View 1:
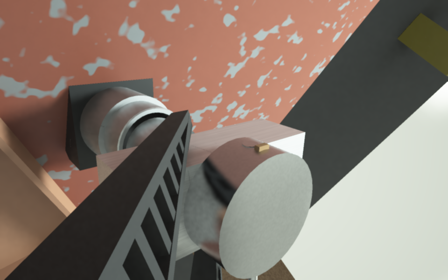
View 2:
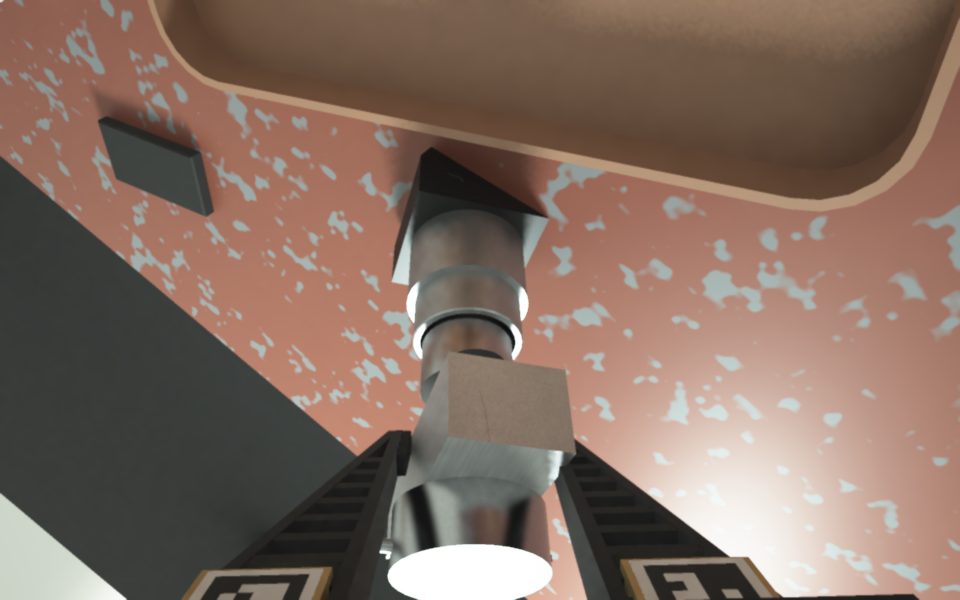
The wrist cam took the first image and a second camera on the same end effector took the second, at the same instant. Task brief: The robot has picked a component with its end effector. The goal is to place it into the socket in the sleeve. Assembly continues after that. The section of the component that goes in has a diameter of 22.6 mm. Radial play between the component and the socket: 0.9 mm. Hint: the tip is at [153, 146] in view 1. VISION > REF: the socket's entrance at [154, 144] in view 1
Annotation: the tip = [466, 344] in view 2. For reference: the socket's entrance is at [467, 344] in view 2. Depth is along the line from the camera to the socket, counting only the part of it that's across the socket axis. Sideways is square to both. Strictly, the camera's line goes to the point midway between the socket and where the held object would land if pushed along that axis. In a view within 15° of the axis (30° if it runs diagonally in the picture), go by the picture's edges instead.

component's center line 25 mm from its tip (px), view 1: [192, 170]
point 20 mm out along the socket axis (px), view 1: [184, 162]
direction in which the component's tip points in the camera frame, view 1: [-0.64, -0.28, 0.72]
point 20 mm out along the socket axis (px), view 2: [468, 411]
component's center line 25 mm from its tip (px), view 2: [468, 431]
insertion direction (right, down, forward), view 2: [-0.02, -0.75, 0.66]
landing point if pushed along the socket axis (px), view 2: [466, 342]
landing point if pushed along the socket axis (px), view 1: [152, 146]

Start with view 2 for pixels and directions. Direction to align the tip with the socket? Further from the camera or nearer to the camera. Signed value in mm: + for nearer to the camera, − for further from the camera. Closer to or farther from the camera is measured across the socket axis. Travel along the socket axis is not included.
-1
